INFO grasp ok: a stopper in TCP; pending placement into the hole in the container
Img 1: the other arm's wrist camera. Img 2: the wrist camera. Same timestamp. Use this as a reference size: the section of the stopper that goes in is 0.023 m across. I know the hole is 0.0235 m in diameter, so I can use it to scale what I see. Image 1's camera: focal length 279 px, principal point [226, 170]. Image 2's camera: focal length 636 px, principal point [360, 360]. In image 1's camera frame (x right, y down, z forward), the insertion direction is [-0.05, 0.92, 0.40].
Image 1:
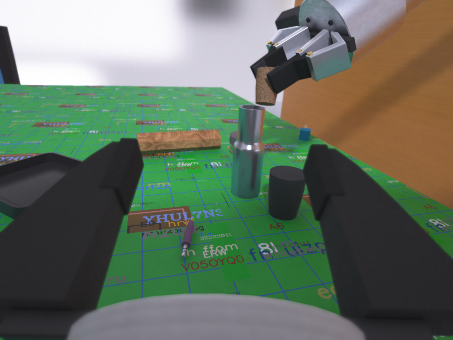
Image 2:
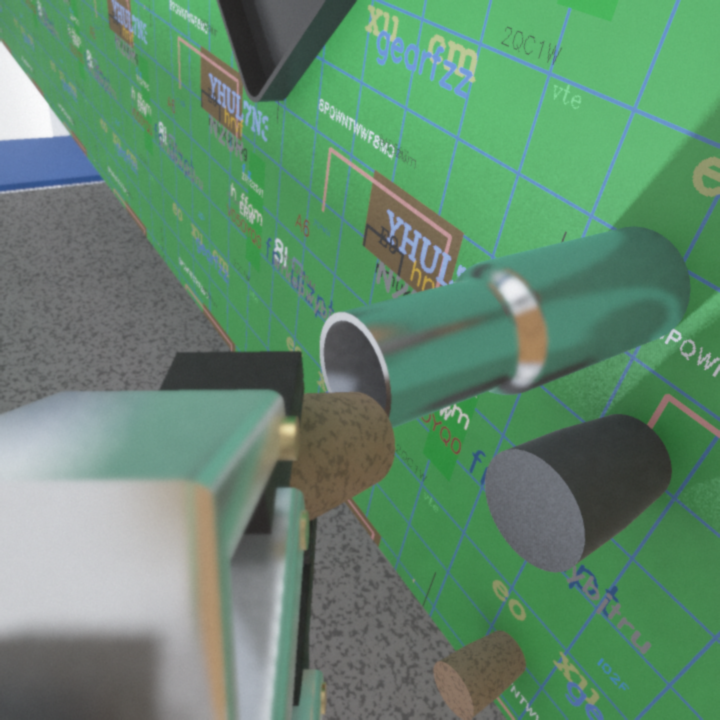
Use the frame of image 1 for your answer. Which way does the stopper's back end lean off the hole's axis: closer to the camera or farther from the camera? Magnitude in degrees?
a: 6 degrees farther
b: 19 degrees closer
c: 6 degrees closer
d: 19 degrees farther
d
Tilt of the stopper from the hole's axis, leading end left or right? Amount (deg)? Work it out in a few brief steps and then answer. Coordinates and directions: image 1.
Leading end at [265, 104]
30 mm back along its center line: [268, 73]
If it were straight, that would be at [268, 72]
The difference has a component of 0.8 px right
At about 1.03 px/mm, that's 0.8 / 1.03 = 0.8 mm
Its back end leans asin(0.8 / 30) = 2° that way, so its leading end points left
Final answer: 2 degrees left
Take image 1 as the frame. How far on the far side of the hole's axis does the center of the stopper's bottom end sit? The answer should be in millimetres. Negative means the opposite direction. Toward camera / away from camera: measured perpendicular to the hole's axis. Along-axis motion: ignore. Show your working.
Image 1: leading end at [265, 104], hole at [252, 107]
Image 2: leading end at [357, 438], hole at [352, 374]
Let g be the gap along the axis, d the offset away from image 1's camera, and s the offset to the right in image 1
s ≈ 12.6 mm
In image 1 it looks 4.0 mm out along the axis: 0.98 g + 0.18 d = 4.0
In image 2 it looks 3.1 mm out along the axis: 0.87 g - 0.46 d - 0.17 s = 3.1
Solving: g = 4.6 mm, d = -2.7 mm
Final answer: -2.7
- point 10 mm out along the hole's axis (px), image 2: [311, 387]
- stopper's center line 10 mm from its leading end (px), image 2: [323, 448]
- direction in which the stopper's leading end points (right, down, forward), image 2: [0.65, -0.09, 0.75]
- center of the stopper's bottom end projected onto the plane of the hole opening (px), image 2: [375, 431]
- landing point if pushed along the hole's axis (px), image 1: [264, 108]
